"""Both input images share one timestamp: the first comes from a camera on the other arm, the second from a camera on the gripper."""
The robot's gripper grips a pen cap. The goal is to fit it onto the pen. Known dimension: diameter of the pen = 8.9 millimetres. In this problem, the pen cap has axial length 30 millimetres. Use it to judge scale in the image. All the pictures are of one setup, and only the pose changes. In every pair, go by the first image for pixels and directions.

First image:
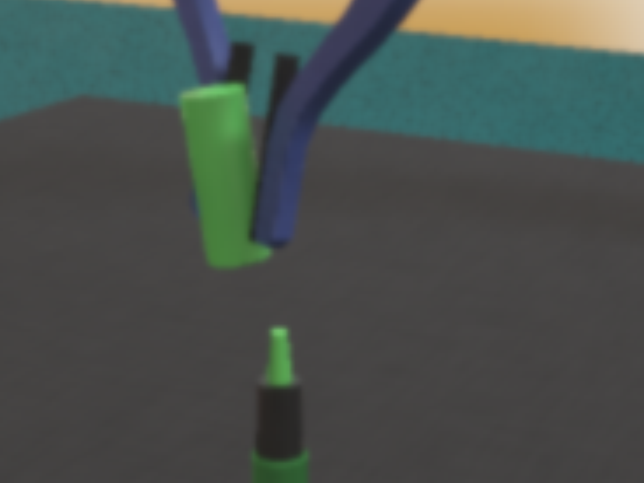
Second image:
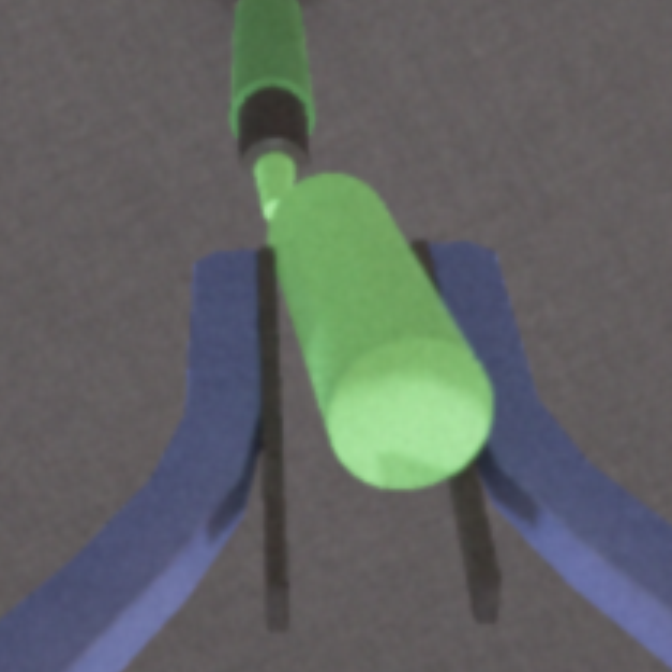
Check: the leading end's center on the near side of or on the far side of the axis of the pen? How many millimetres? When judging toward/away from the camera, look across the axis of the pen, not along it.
Far side, 1 mm
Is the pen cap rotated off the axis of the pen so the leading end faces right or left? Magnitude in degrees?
Right, 8 deg
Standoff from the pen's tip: 14 mm

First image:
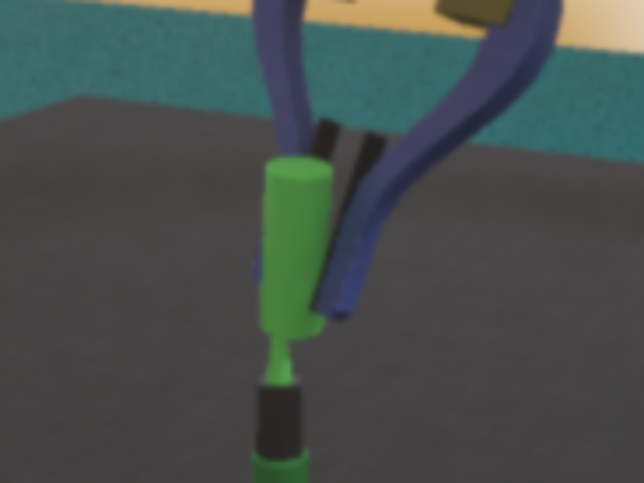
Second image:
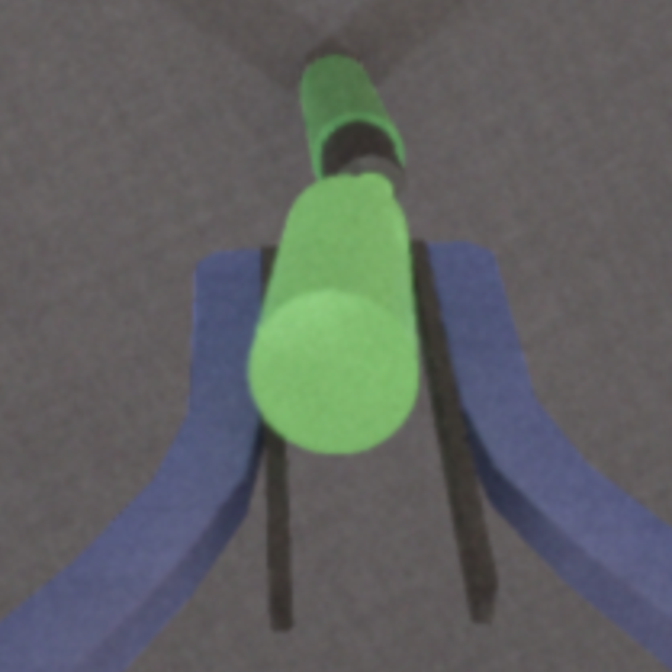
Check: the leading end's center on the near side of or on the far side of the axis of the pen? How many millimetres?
Near side, 3 mm
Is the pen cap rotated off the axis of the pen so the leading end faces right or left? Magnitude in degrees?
Left, 3 deg
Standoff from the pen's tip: 2 mm

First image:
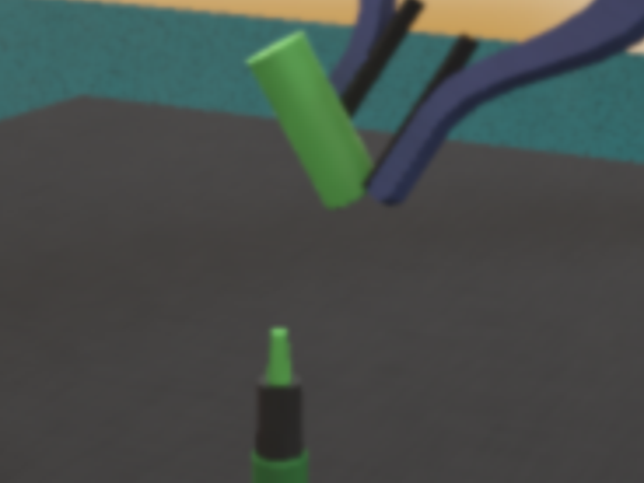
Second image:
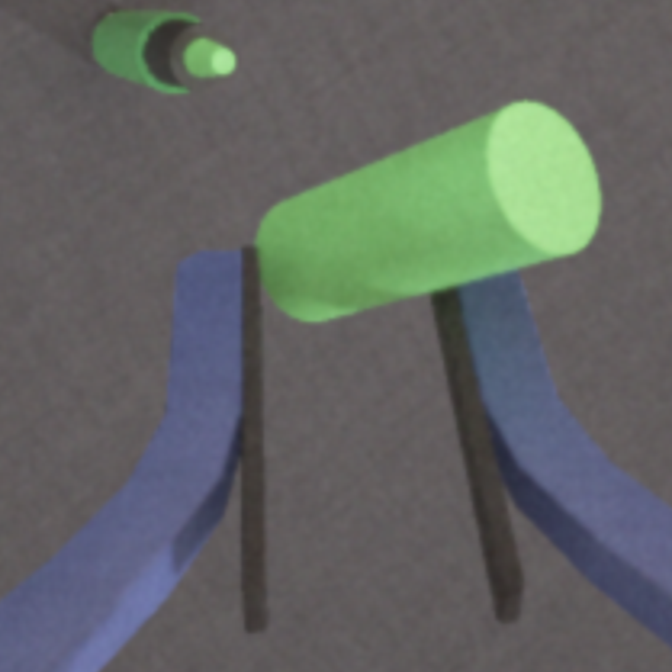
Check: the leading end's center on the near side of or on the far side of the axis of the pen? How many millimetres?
Far side, 11 mm
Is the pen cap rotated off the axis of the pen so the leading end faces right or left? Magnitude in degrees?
Right, 29 deg
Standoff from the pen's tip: 23 mm

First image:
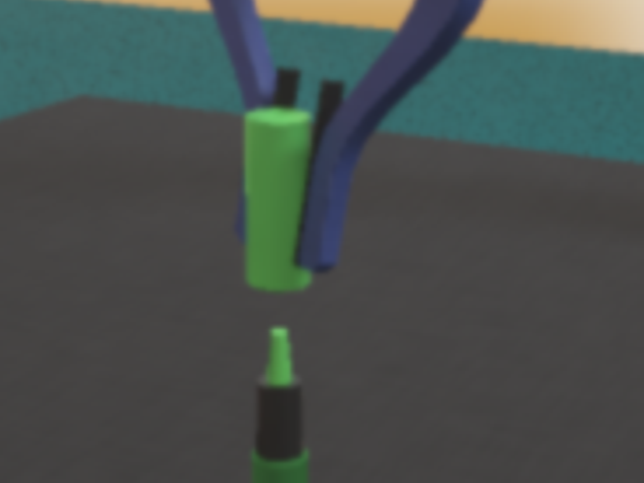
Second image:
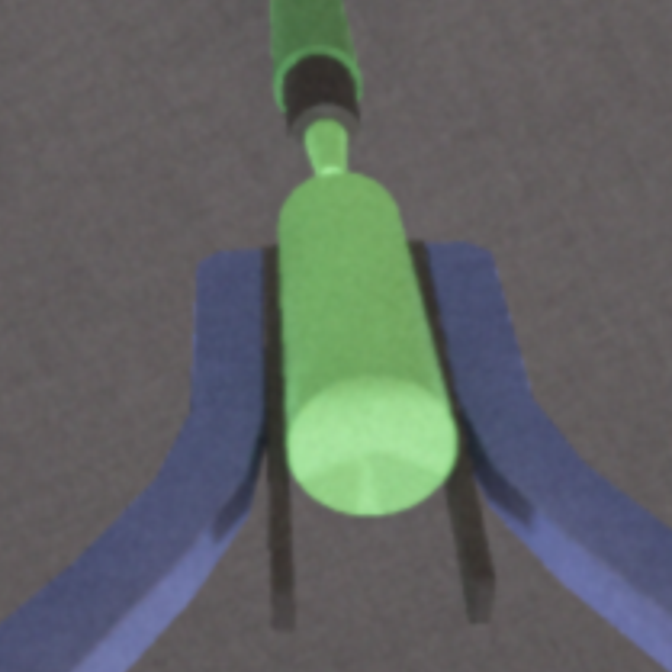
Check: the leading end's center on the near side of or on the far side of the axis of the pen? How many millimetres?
0 mm
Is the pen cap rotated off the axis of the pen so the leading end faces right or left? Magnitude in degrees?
0 deg
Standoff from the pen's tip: 9 mm

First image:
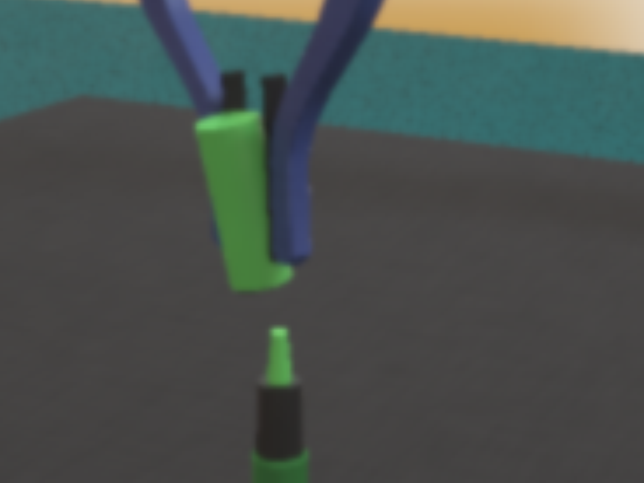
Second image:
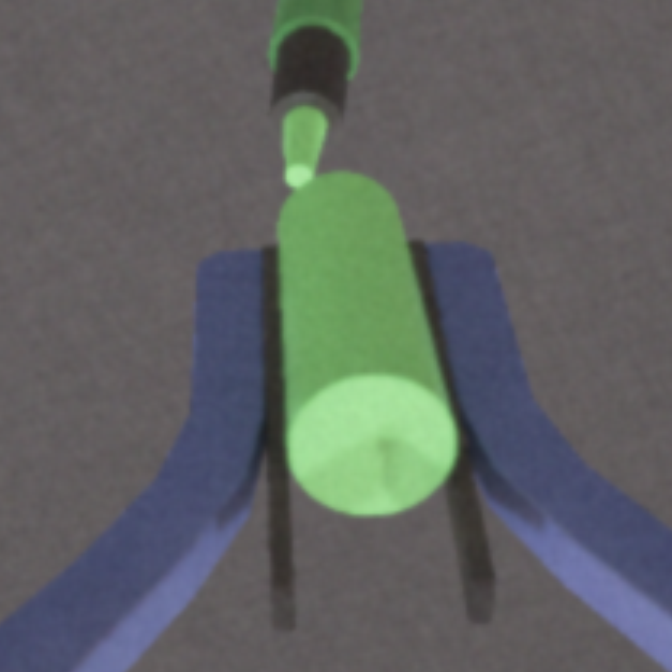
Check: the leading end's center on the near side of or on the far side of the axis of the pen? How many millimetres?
Far side, 3 mm
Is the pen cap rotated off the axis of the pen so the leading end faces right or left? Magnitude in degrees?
Right, 11 deg
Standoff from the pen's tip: 9 mm

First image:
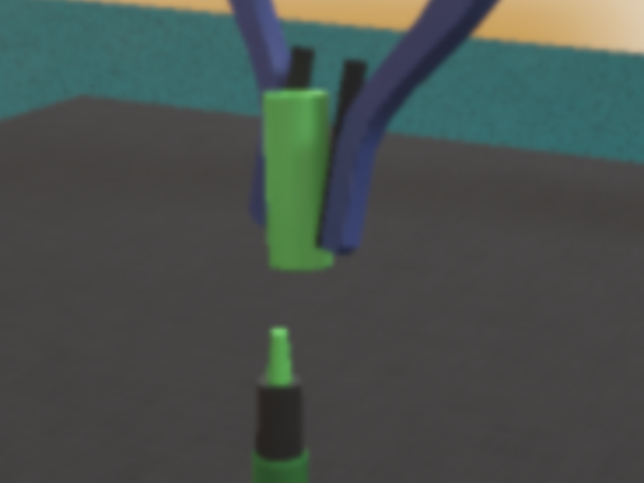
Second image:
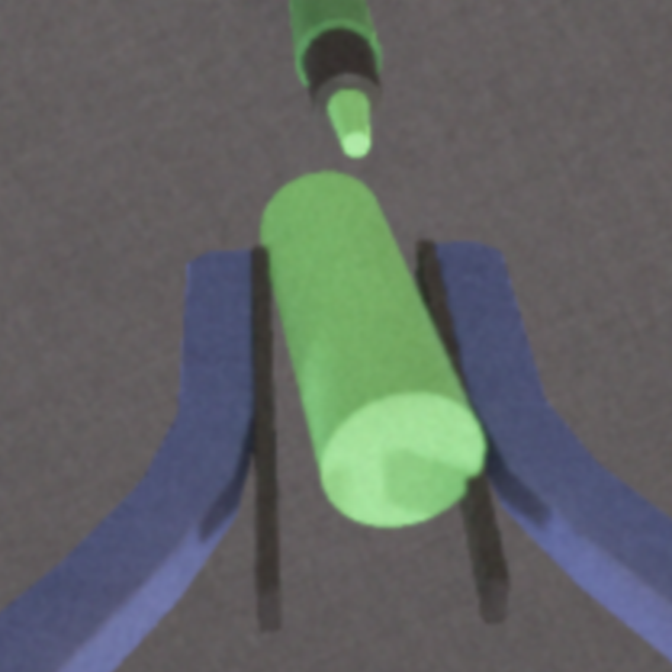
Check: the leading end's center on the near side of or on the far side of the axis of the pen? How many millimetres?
Near side, 3 mm
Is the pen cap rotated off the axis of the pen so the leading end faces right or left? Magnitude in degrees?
Right, 2 deg
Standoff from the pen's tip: 13 mm
